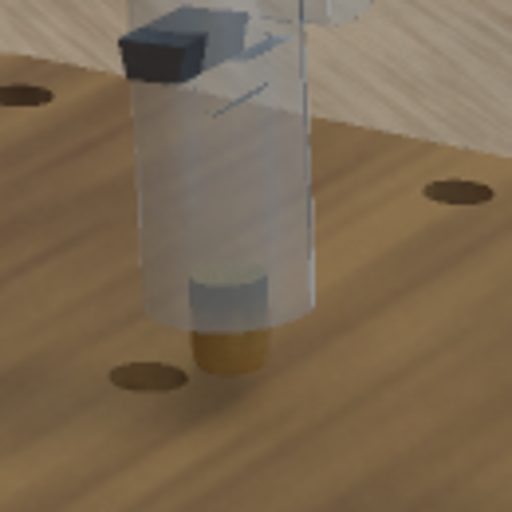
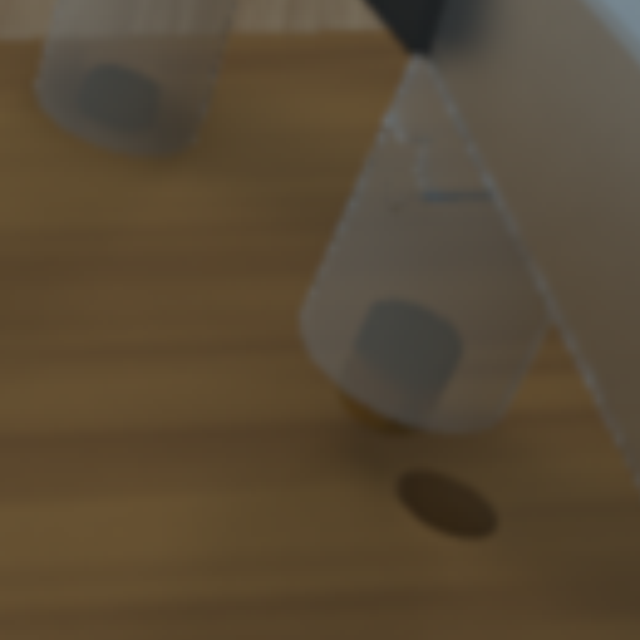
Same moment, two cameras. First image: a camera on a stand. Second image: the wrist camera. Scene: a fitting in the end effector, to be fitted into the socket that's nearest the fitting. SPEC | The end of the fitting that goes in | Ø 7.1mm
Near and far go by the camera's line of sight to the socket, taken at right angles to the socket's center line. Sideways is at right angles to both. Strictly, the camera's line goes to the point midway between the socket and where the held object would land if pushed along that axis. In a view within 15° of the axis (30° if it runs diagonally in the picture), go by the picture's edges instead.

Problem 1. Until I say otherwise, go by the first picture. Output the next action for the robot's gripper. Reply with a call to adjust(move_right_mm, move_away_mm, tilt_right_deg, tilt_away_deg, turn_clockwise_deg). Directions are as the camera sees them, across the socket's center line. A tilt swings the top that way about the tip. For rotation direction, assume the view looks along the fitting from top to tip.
adjust(-7.7, 2.8, 5, -2, 0)
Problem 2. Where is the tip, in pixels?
[231, 363]
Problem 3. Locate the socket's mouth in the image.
[148, 377]
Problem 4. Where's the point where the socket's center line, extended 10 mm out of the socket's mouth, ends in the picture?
[151, 277]
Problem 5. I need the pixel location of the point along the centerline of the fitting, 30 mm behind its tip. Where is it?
[217, 52]
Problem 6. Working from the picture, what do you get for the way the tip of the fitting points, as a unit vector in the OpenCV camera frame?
[0.11, 0.93, 0.34]
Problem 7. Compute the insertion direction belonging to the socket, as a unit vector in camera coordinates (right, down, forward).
[0.03, 0.92, 0.39]
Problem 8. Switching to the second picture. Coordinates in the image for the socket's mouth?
[446, 504]
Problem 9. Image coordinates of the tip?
[379, 407]
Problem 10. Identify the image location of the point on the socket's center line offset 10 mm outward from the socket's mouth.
[482, 410]
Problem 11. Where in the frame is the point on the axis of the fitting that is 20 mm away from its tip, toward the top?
[463, 231]
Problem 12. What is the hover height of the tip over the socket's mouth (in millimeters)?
3 mm
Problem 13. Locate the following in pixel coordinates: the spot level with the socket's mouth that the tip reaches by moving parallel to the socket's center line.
[370, 432]
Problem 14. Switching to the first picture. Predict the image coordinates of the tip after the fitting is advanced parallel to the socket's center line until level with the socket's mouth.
[230, 391]
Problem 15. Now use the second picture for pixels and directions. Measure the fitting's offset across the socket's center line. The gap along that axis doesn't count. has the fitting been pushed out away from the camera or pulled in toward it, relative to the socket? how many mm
pushed out away from the camera, 5 mm
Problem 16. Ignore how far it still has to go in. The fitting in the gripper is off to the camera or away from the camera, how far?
Away from the camera, 5 mm.
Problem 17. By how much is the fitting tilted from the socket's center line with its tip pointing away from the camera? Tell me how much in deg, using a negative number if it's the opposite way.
3
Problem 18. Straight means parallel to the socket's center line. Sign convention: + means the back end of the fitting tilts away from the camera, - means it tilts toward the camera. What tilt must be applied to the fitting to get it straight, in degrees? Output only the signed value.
+3
